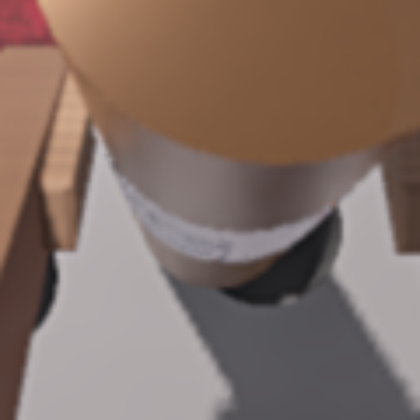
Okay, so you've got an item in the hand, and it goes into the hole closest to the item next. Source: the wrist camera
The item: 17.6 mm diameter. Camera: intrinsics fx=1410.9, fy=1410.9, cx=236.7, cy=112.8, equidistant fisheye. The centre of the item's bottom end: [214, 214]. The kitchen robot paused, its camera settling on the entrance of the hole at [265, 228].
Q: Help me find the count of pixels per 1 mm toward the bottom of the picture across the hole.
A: 8.2
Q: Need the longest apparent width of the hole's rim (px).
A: 155 px
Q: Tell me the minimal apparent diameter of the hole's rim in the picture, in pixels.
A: 154 px
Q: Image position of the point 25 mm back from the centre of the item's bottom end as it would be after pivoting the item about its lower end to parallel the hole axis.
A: [210, 192]
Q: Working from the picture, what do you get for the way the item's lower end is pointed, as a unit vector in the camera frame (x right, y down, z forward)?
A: [-0.03, 0.16, 0.99]
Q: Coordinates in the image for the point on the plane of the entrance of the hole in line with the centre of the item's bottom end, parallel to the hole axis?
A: [215, 218]
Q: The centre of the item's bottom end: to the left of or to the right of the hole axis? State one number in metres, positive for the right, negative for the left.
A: -0.006
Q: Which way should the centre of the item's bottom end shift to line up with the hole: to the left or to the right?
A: right
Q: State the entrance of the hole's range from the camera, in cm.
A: 17.2 cm
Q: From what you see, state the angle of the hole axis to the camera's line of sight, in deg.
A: 4.8 degrees
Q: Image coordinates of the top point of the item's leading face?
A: [214, 148]
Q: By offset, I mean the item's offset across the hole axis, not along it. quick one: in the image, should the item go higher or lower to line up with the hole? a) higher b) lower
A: b
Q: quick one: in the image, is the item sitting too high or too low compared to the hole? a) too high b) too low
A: a
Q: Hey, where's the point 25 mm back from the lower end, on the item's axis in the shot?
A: [218, 193]
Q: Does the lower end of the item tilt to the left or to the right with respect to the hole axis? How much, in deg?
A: left, 1.9 degrees
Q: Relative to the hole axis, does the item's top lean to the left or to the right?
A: right
